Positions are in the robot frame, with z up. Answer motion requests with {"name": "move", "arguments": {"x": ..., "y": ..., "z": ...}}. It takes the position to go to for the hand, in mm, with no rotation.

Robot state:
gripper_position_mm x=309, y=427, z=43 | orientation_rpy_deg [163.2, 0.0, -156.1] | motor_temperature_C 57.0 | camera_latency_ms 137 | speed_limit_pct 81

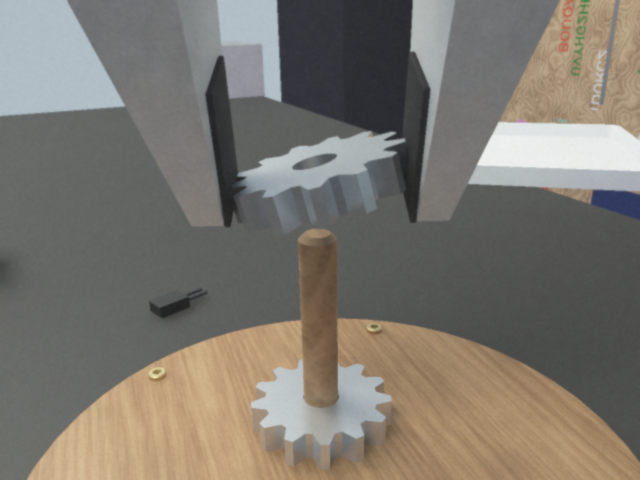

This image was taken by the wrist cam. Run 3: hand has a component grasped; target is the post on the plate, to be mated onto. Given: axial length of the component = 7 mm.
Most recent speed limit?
81%
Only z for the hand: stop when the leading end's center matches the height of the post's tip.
{"name": "move", "arguments": {"x": 309, "y": 427, "z": 30}}
